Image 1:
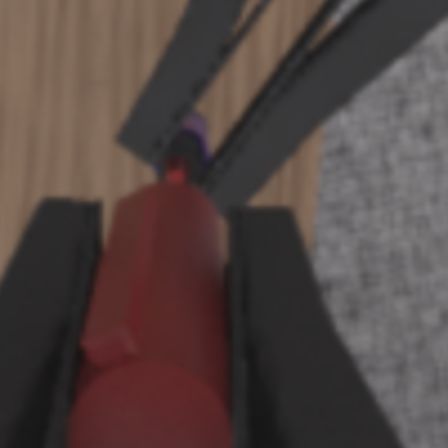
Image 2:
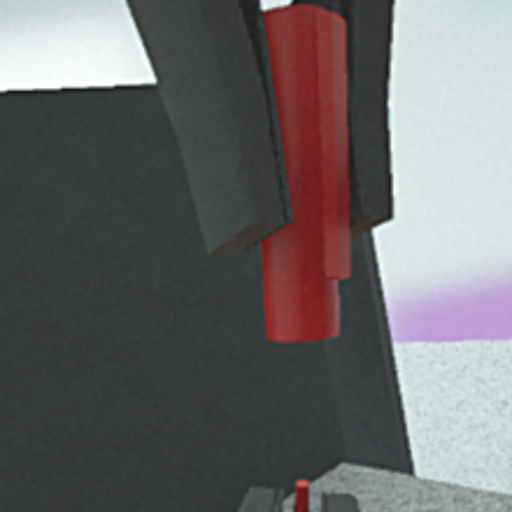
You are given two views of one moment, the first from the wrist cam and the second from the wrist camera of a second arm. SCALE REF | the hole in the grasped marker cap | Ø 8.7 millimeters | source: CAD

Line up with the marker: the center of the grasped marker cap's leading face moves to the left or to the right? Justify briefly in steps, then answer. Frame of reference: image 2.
Leading end at (302, 336), marker at (302, 483)
Gap along the axis ≈ 27.6 mm
Pushed straight on, it lands at (297, 477)
Its miss has a component of 5.9 px to the left
Scale that way ≈ 5.31 px/mm
Offset = 5.9 / 5.31 = 1.1 mm
=> right
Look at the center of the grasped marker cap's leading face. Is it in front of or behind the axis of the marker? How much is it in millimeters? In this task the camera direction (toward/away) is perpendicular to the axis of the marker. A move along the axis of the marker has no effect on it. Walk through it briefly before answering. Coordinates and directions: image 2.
Leading end at (302, 336), marker at (302, 483)
Gap along the axis ≈ 27.6 mm
Pushed straight on, it lands at (297, 477)
Its miss has a component of 5.7 px away from the viewer
Scale that way ≈ 2.63 px/mm
Offset = 5.7 / 2.63 = 2.2 mm
=> 2.2 mm behind
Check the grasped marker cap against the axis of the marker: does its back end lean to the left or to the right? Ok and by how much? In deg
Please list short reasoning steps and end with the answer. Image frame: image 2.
Leading end at (302, 336)
30 mm back along its center line: (294, 145)
If it were straight, that would be at (310, 142)
The difference has a component of 16.8 px to the left
At about 6.52 px/mm, that's 16.8 / 6.52 = 2.6 mm
Its back end leans asin(2.6 / 30) = 5° that way, so its leading end points to the right
=> 5° left
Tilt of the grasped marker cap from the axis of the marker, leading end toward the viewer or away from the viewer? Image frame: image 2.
toward
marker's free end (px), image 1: (176, 178)
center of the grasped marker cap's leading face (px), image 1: (168, 230)
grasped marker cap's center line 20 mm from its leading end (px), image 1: (162, 298)
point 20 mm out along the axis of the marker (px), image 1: (172, 200)
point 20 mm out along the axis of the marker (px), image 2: (307, 383)
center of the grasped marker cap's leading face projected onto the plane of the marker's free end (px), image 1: (174, 195)
